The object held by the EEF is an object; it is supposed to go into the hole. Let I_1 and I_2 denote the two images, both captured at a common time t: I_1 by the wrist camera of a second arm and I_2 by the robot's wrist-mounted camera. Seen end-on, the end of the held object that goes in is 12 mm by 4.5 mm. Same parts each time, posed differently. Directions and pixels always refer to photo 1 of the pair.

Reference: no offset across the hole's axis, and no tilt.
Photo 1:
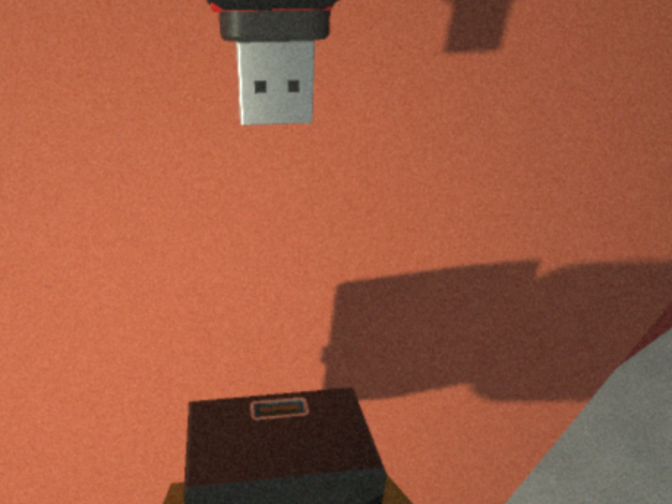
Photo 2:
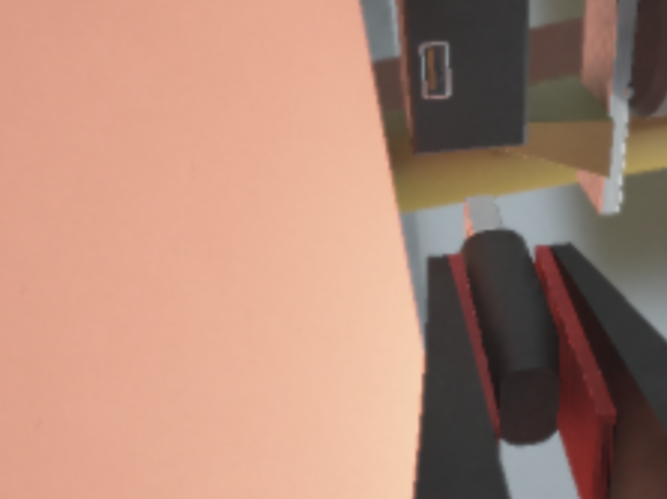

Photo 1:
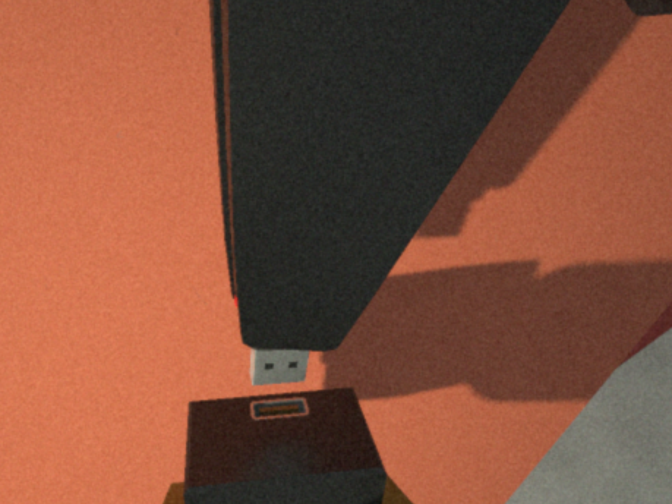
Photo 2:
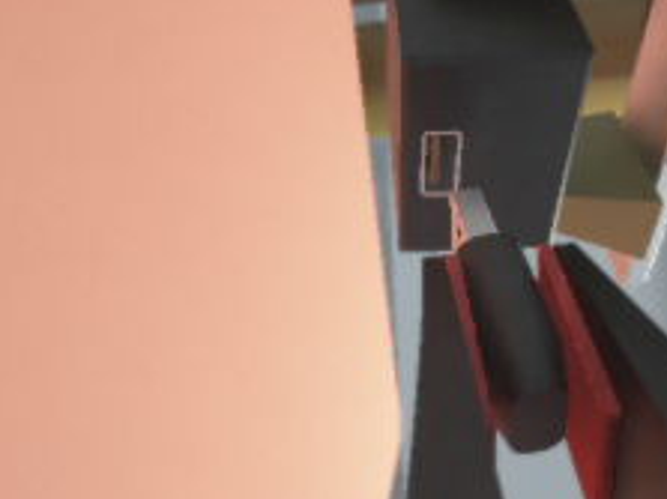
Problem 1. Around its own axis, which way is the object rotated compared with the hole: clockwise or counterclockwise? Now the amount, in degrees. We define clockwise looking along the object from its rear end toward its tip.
4° counterclockwise
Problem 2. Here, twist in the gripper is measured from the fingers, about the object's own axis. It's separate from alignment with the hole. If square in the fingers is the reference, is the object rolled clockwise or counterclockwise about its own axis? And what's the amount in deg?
0°
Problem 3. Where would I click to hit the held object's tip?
[277, 377]
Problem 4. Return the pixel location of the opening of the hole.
[279, 408]

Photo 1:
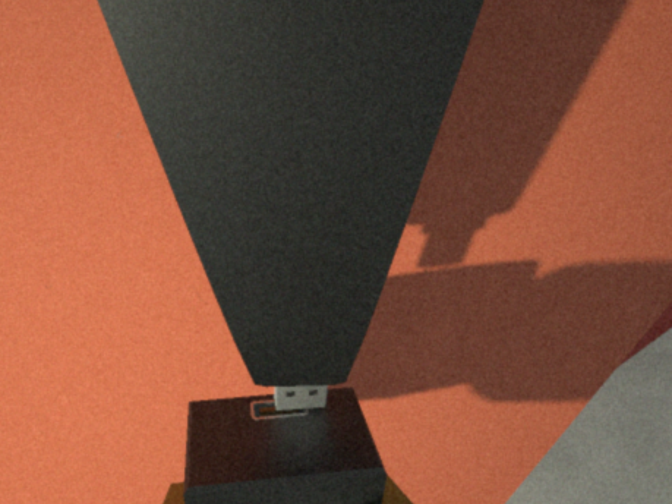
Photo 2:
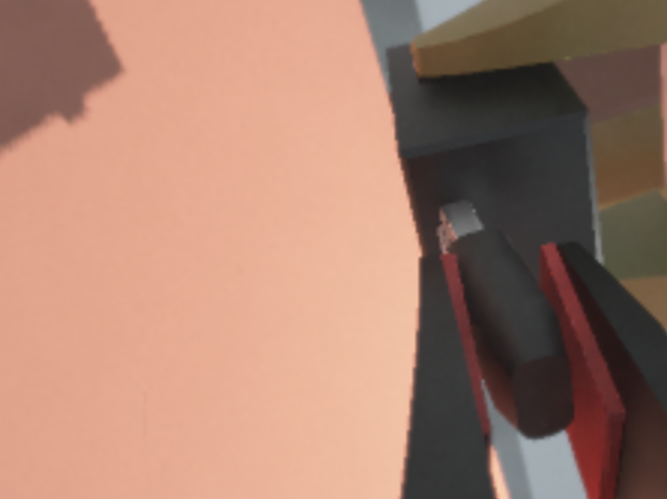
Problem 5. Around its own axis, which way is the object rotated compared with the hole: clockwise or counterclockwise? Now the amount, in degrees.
2° clockwise
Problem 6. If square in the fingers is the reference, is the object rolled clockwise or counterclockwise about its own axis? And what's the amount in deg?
6° counterclockwise
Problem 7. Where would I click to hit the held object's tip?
[299, 401]
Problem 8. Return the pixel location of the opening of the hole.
[279, 408]

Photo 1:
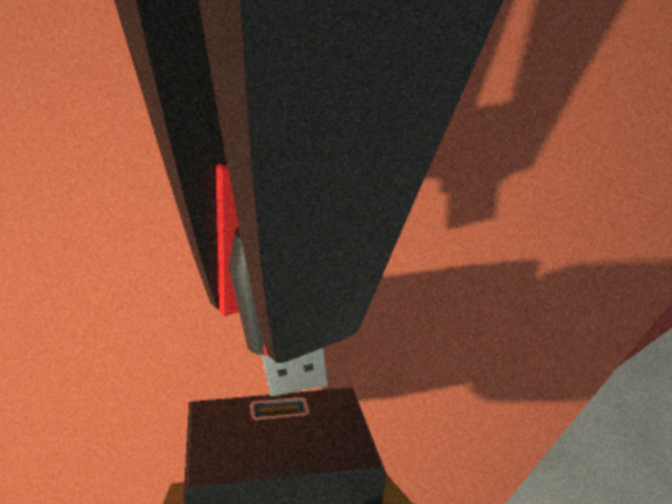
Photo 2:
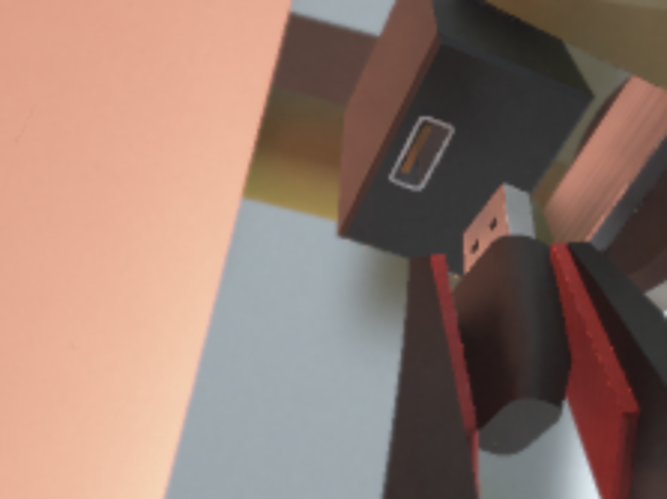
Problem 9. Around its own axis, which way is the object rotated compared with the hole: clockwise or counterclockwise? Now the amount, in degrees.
2° clockwise
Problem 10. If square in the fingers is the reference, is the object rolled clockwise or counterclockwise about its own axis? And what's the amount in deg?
29° clockwise
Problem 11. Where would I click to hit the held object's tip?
[297, 384]
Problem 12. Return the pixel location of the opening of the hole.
[279, 408]
